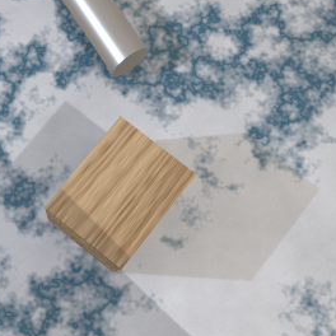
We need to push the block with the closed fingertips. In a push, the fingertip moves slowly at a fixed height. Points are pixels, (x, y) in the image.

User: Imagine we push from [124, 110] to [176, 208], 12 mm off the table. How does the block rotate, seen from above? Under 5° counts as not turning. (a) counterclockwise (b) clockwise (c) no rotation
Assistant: b
